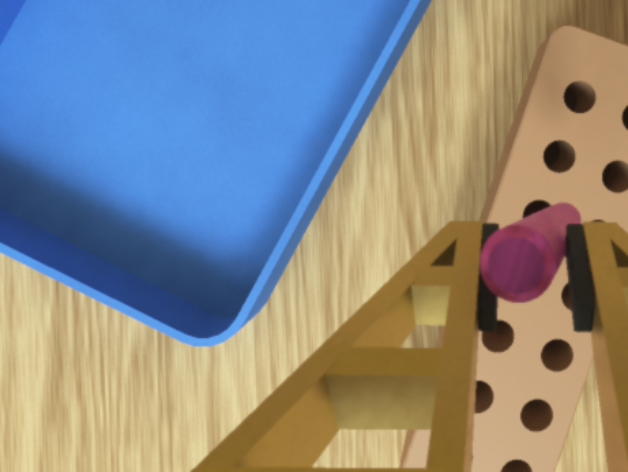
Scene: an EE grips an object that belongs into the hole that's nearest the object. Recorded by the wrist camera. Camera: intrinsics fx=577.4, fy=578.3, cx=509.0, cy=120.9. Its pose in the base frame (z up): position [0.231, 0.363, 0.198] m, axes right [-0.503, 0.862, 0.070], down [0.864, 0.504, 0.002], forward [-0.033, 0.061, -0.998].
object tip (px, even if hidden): (563,220)
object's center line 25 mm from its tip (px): (555,227)
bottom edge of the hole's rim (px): (539,232)
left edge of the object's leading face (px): (551,219)
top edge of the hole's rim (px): (539,199)
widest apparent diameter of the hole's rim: 33 px
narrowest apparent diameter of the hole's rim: 32 px
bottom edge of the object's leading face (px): (563,232)
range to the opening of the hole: 16.6 cm
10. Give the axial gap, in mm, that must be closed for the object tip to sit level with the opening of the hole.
Hard to tell when looking along the axis: roughly 14 to 31 mm. A side view would settle it.
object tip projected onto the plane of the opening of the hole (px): (551,206)
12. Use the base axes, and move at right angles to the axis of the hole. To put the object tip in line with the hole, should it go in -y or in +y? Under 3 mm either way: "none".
none
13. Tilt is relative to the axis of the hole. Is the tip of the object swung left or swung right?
It's swung right.
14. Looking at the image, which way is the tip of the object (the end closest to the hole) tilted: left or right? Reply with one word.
right
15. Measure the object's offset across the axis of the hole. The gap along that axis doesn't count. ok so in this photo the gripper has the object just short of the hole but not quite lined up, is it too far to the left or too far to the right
too far to the right
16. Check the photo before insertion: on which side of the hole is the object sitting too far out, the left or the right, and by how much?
The right, 3.4 mm
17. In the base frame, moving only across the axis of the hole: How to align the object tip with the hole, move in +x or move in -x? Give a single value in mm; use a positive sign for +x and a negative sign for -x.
4.0
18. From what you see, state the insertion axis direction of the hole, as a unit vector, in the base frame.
[0.00, 0.00, -1.00]
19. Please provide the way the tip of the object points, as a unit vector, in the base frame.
[-0.02, 0.25, -0.97]
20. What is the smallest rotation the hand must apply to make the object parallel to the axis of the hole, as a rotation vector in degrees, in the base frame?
[-14, -1, 0]
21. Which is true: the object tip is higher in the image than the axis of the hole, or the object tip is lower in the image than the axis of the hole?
higher
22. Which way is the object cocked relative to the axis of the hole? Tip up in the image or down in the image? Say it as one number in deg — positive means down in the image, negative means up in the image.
6.1
